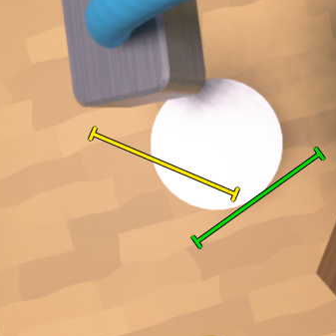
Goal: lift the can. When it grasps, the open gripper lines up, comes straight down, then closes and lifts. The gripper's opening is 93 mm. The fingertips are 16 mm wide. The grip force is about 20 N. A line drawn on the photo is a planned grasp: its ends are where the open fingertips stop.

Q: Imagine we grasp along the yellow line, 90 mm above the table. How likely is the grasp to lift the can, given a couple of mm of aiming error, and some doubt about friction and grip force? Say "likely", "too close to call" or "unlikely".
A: unlikely
